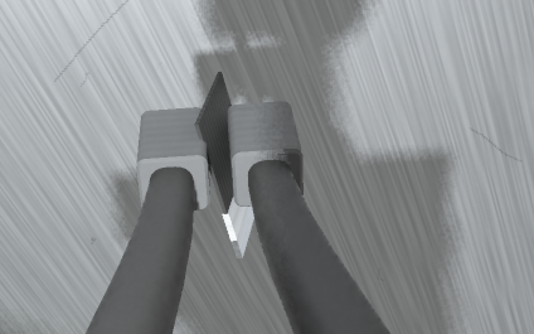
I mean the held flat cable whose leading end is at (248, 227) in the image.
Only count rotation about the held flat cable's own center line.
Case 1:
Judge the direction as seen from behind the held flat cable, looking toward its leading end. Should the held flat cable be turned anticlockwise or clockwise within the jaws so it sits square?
Anticlockwise
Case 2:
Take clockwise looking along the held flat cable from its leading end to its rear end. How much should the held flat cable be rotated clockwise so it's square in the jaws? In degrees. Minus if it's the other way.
15
